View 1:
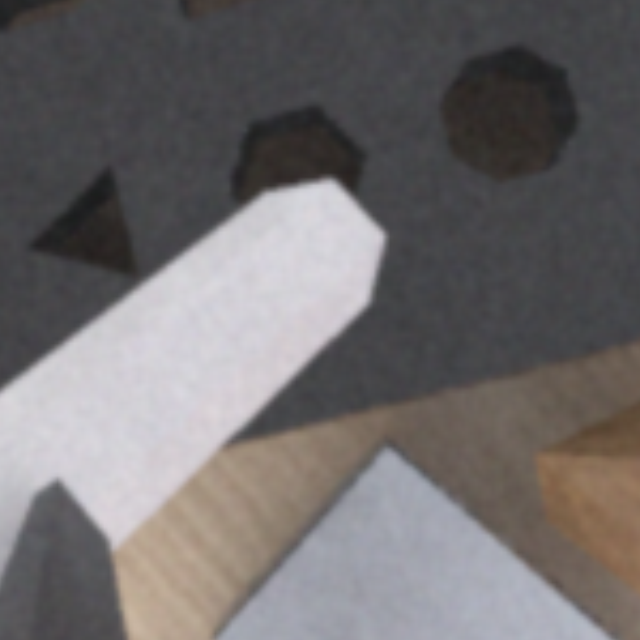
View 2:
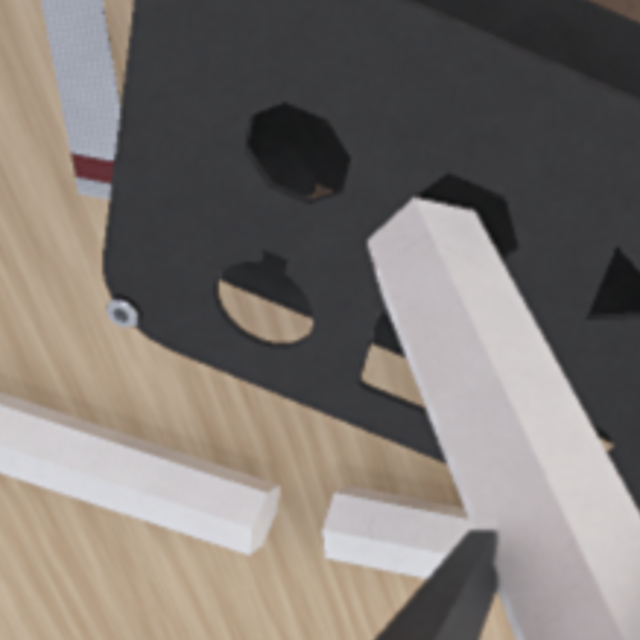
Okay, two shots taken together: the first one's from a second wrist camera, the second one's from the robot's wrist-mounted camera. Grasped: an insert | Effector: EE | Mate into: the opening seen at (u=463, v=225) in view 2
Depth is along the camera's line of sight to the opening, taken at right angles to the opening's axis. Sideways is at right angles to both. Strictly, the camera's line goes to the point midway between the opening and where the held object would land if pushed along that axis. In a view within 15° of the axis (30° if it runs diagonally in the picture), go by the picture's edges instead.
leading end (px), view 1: (316, 247)
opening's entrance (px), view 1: (296, 172)
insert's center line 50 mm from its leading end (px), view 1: (124, 412)
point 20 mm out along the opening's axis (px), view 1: (293, 157)
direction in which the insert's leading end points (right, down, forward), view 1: [0.50, -0.40, 0.77]
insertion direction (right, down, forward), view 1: [0.16, -0.03, 0.99]
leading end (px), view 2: (428, 253)
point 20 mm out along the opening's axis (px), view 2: (423, 291)
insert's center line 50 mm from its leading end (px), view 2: (511, 433)
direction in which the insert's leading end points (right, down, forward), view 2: [-0.34, -0.51, 0.79]
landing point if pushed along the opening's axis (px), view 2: (482, 167)
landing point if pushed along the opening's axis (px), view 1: (319, 257)
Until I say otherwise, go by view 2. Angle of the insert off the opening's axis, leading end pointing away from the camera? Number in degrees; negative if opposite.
22
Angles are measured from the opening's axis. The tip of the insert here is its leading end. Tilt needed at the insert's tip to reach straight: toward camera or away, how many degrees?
Toward, 22°
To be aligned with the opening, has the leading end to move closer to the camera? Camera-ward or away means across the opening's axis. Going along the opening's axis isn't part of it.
no
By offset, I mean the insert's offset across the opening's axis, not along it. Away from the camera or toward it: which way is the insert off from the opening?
toward
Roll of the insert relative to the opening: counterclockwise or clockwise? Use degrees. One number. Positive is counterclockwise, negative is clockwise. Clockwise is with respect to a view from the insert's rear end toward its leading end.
-2
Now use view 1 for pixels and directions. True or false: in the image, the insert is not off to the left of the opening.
True
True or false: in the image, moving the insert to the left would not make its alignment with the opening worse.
True
